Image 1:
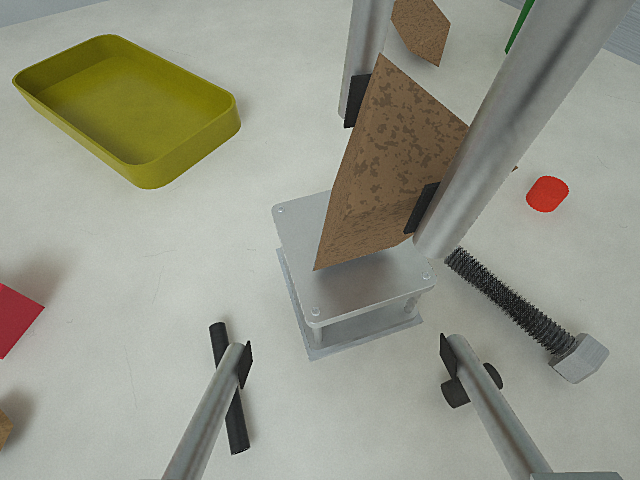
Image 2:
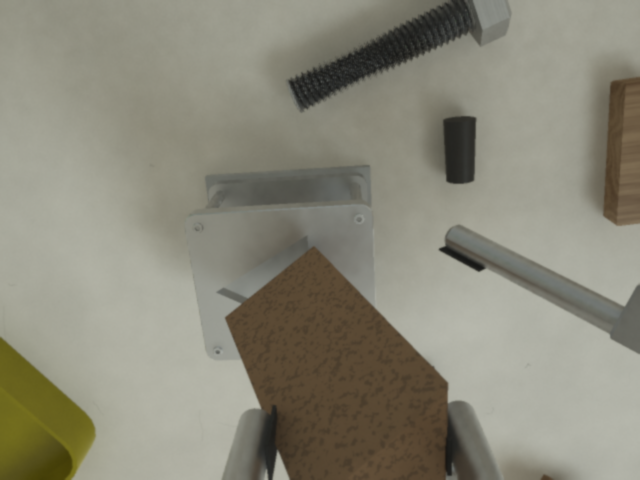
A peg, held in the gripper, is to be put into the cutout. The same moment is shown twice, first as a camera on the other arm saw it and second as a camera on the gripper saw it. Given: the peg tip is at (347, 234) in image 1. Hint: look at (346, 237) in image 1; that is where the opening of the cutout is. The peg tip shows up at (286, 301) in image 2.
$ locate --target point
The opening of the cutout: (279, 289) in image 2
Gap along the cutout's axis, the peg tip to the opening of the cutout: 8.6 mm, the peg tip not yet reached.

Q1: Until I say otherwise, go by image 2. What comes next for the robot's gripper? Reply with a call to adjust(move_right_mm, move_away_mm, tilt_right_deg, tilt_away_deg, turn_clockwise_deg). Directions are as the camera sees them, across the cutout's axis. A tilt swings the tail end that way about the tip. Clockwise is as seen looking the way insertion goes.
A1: adjust(-3.9, -0.2, -21, 5, 0)
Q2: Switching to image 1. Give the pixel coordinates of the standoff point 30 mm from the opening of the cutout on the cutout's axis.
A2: (349, 201)
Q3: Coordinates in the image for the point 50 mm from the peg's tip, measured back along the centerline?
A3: (370, 202)
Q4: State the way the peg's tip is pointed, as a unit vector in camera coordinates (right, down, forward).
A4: [-0.09, 0.23, 0.97]
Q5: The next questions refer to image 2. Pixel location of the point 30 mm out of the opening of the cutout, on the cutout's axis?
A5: (271, 327)
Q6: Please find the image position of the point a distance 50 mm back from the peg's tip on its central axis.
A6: (333, 371)
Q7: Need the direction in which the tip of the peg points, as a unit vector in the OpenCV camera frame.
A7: [-0.34, -0.33, 0.88]
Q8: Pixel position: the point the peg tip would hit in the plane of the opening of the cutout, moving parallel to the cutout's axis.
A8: (288, 291)
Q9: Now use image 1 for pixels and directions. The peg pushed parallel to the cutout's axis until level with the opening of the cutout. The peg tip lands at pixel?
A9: (346, 244)
